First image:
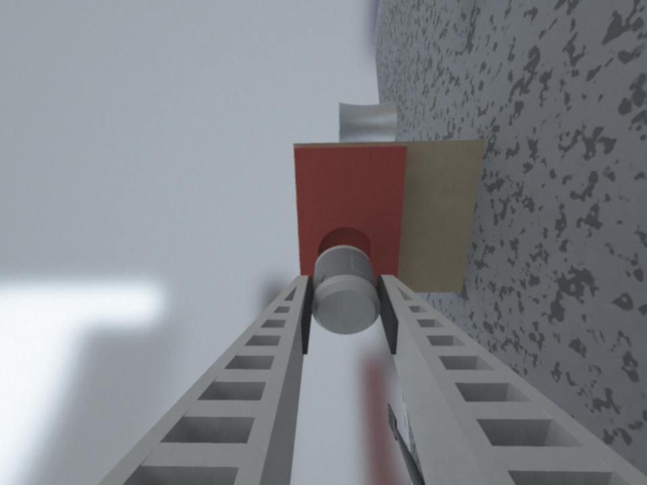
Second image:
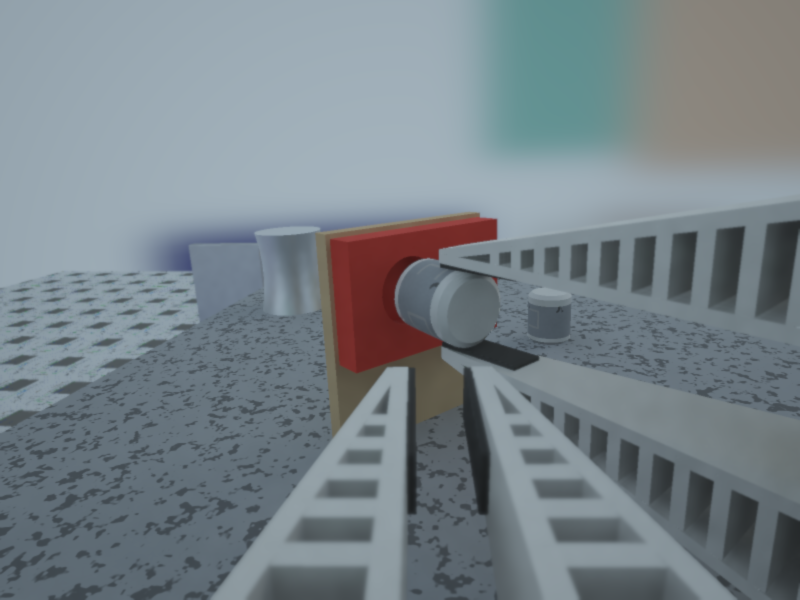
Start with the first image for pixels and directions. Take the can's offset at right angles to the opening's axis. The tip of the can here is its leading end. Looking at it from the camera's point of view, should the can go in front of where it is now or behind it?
front
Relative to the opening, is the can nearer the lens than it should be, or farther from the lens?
Farther
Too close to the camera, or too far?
Too far.
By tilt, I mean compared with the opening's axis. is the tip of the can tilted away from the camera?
no
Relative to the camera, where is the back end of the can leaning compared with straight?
Away from the camera
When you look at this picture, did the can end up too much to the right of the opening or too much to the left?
left
